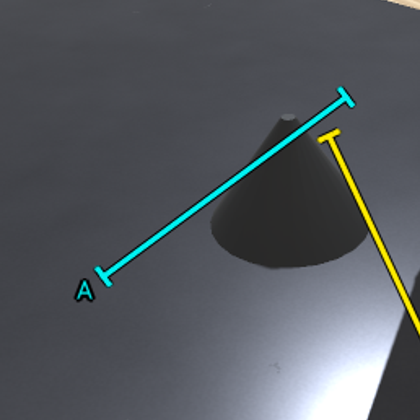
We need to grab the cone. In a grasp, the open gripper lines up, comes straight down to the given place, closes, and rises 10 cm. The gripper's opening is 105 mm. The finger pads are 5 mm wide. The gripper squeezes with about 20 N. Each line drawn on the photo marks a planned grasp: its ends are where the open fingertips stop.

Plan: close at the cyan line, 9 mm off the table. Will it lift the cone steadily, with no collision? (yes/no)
no
